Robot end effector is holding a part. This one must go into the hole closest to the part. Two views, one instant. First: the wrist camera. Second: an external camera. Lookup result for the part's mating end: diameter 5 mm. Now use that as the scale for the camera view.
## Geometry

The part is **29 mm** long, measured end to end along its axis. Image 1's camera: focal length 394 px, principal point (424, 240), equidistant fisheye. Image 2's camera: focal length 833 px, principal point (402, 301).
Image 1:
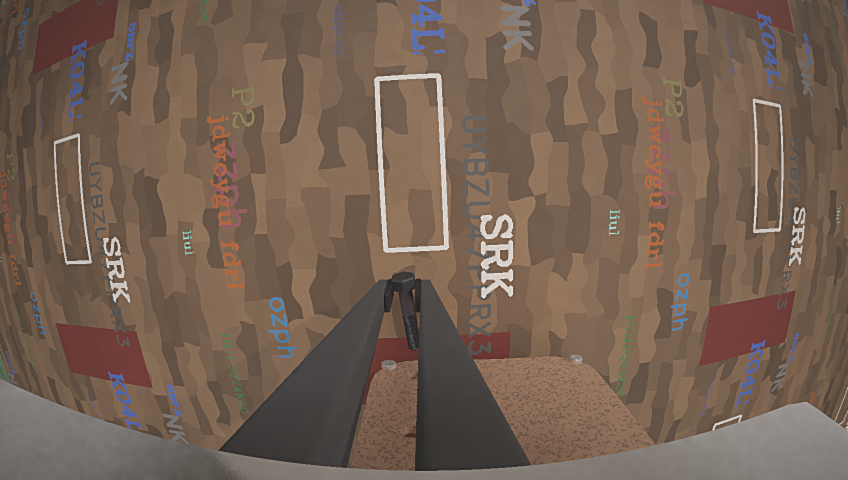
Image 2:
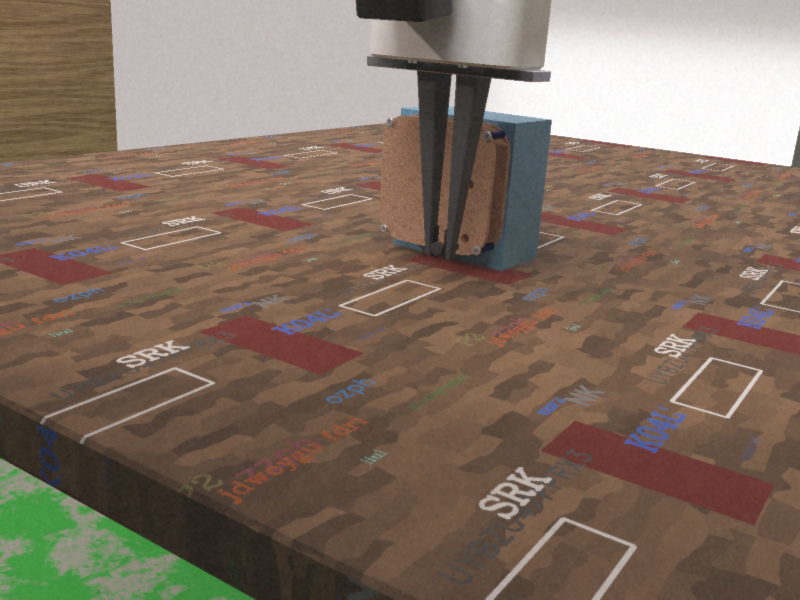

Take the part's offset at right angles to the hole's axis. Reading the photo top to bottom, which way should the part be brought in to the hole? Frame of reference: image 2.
Toward the top
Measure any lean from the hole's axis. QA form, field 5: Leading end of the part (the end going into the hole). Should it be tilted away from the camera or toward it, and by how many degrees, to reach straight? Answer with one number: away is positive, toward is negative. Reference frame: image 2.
-11°
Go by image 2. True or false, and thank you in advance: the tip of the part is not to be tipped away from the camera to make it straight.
True
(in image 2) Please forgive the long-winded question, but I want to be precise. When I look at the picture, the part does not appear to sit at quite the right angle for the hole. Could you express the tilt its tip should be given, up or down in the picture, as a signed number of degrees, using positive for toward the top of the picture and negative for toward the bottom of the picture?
+5°
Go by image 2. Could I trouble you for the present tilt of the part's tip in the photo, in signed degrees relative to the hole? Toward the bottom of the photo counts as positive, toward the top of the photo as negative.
+5°
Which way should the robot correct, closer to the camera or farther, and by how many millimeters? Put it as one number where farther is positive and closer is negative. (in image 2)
-2.0 mm
